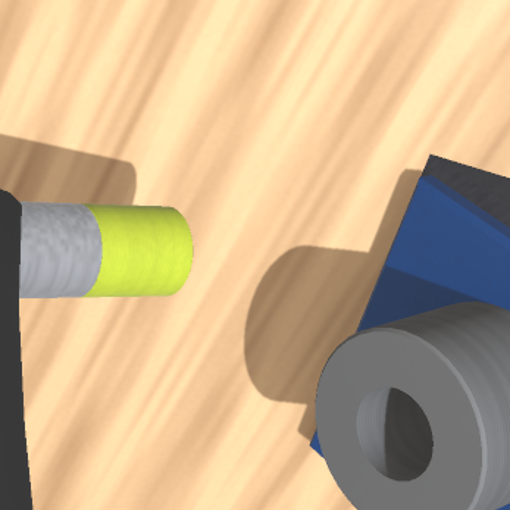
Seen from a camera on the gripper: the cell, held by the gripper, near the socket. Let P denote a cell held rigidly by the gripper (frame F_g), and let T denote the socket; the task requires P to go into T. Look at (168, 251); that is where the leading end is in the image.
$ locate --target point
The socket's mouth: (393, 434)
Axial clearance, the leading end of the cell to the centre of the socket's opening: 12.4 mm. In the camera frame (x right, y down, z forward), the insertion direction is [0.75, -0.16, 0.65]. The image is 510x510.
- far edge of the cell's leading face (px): (145, 261)
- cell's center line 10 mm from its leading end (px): (96, 250)
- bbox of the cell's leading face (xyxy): [144, 208, 194, 294]
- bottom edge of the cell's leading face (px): (174, 293)
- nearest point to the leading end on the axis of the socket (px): (320, 462)
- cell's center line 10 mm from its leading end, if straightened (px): (102, 264)
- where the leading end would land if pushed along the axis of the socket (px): (243, 236)
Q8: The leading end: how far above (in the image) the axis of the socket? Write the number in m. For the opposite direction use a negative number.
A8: 0.0272
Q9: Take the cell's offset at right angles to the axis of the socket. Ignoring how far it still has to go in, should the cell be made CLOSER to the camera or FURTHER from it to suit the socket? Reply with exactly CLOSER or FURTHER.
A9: CLOSER
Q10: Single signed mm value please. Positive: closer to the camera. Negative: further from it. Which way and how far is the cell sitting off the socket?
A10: -14.6
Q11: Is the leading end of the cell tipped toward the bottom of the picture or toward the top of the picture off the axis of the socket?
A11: down
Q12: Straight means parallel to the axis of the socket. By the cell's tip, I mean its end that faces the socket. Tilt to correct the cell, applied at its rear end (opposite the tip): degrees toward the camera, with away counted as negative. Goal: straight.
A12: 3°
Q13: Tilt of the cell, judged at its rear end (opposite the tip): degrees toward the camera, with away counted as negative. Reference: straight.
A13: -3°
